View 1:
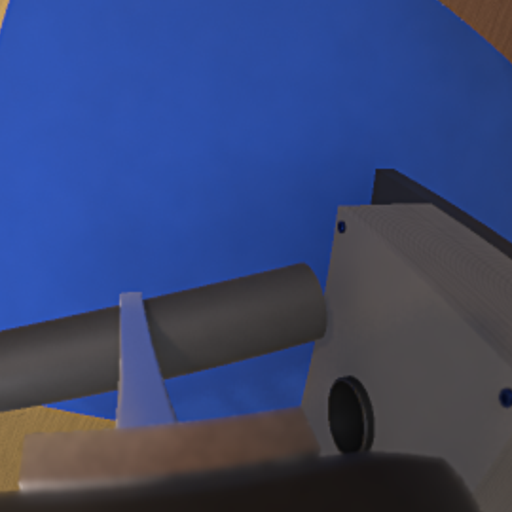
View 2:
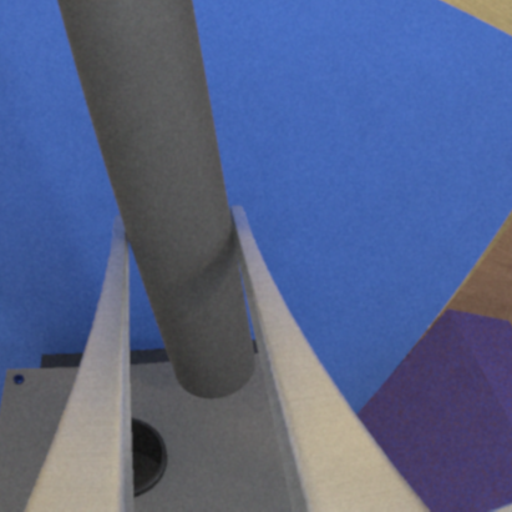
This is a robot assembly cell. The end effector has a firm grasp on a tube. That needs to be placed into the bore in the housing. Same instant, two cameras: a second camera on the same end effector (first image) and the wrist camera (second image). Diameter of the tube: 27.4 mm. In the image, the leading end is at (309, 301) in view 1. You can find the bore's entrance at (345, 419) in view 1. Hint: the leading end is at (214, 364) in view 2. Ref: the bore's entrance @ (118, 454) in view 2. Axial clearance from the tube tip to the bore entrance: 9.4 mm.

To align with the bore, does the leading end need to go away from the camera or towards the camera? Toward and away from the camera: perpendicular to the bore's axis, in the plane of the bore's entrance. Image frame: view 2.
Towards
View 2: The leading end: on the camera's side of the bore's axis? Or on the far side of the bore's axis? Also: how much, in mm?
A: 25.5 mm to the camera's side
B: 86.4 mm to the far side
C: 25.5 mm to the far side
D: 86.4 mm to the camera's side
C
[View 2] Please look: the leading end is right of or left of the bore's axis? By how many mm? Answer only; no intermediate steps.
34.9 mm right
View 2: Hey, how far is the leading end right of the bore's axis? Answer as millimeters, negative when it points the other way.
34.9
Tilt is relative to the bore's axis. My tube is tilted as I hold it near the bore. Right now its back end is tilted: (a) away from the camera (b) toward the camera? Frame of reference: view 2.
b
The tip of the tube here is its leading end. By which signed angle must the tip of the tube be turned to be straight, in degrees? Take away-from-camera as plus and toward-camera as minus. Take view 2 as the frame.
-2°
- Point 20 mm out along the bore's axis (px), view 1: (293, 429)
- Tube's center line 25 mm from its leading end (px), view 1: (242, 318)
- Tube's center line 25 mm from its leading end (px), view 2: (202, 319)
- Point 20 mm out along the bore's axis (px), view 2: (109, 421)
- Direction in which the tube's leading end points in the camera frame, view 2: [0.16, 0.84, 0.53]
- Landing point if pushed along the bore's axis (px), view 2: (215, 381)
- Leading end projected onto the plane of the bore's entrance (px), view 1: (333, 298)
